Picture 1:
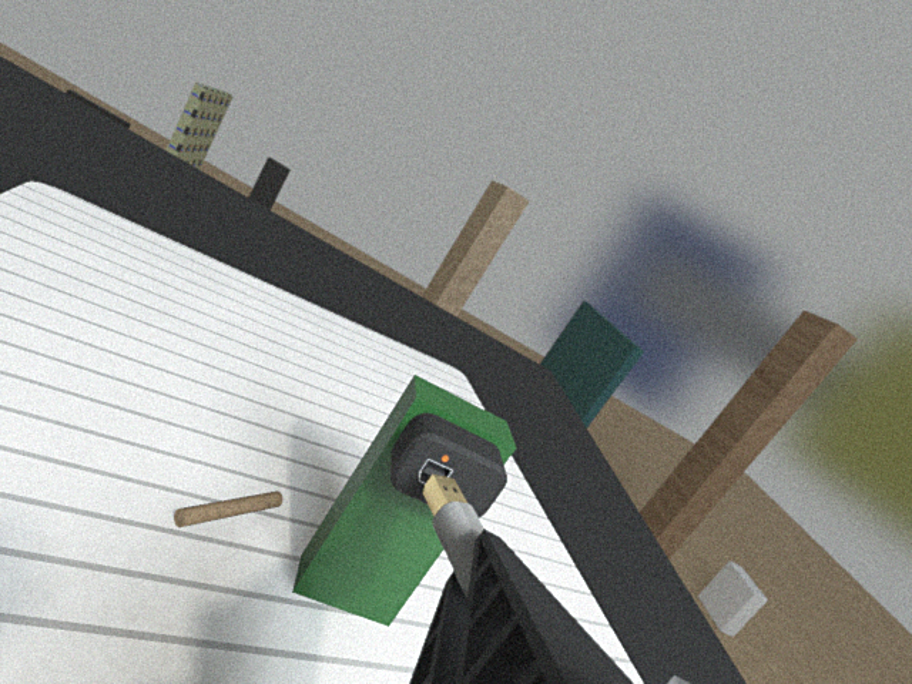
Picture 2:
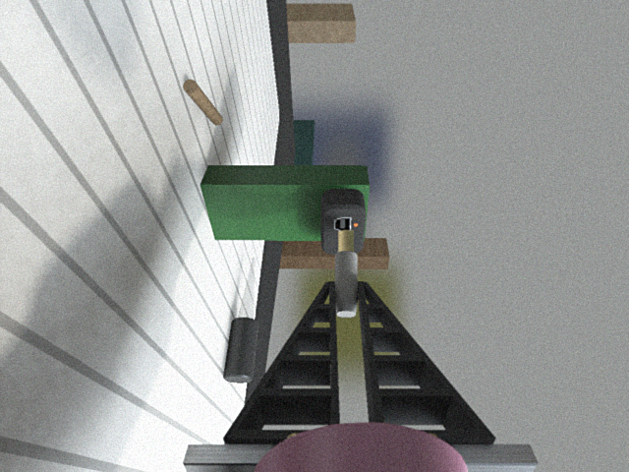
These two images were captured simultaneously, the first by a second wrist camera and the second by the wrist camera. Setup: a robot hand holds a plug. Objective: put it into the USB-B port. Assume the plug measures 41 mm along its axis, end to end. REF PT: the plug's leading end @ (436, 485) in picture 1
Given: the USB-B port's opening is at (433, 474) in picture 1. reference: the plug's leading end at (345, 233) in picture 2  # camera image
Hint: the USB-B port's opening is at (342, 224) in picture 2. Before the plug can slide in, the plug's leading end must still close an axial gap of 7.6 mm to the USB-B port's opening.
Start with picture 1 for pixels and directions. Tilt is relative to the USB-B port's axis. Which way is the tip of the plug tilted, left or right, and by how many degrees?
Left, 16 degrees
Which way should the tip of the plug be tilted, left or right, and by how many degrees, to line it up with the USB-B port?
Right, 16 degrees
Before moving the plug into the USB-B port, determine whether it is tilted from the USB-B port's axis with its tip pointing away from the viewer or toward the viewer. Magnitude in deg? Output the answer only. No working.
toward, 13 degrees
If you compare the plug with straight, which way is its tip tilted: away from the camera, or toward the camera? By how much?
Toward the camera, 13 degrees
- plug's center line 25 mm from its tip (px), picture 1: (470, 551)
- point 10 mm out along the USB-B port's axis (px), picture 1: (436, 493)
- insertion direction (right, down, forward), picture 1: [-0.12, -0.36, 0.92]
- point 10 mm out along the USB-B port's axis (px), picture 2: (343, 237)
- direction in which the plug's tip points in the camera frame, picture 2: [0.02, -0.90, 0.44]
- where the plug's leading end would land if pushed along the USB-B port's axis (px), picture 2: (345, 223)
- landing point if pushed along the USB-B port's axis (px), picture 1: (435, 470)
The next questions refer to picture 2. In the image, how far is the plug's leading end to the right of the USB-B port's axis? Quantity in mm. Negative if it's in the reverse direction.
1
